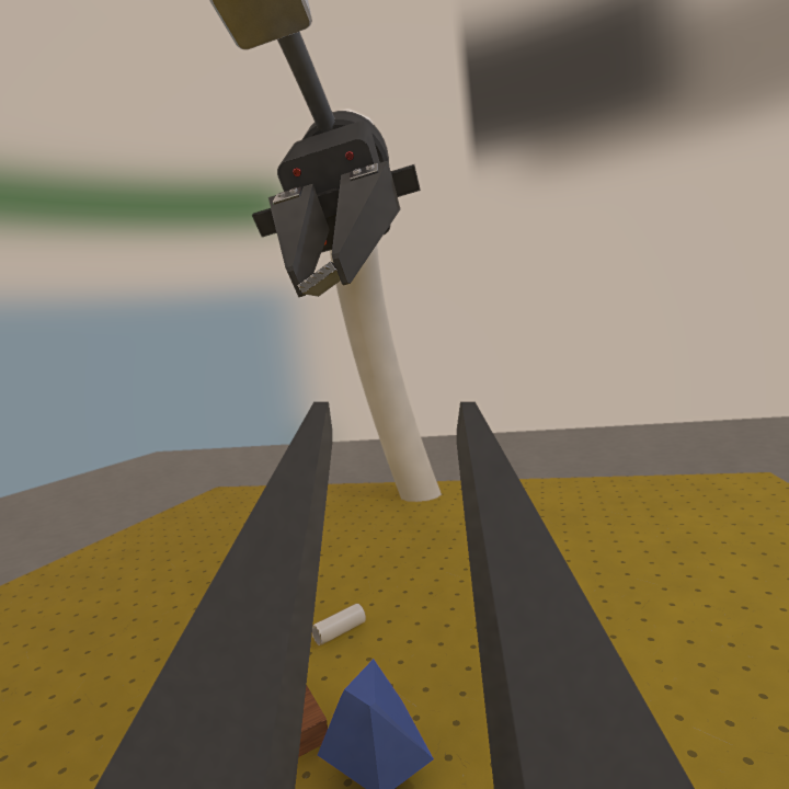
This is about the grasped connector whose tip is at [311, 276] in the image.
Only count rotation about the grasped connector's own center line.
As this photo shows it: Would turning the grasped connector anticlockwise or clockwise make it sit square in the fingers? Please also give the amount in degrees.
Clockwise, 20 degrees

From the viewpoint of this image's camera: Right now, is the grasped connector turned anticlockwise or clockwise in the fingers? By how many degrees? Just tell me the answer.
Anticlockwise, 20 degrees

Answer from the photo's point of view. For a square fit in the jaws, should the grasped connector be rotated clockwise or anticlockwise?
Clockwise

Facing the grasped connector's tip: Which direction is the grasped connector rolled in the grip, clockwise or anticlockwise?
Anticlockwise
